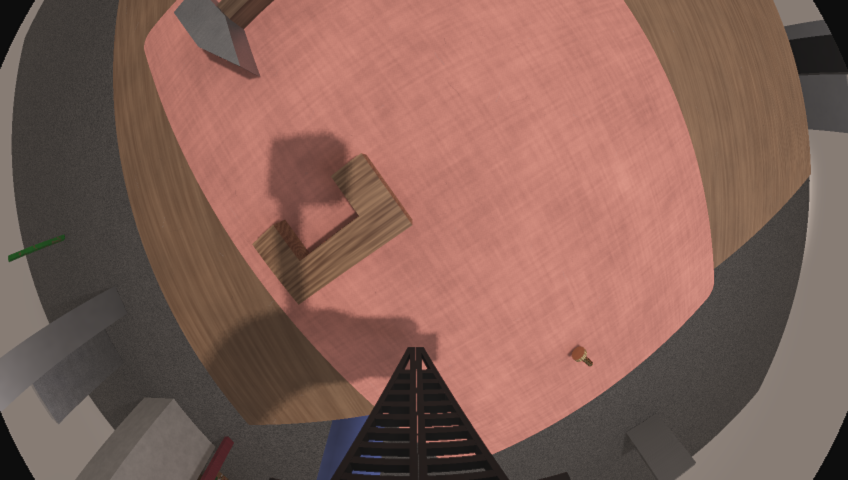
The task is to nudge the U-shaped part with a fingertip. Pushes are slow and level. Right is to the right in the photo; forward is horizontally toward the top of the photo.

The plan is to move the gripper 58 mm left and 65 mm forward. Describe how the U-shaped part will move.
It slides, and turns clockwise by about 25° (seen from above).
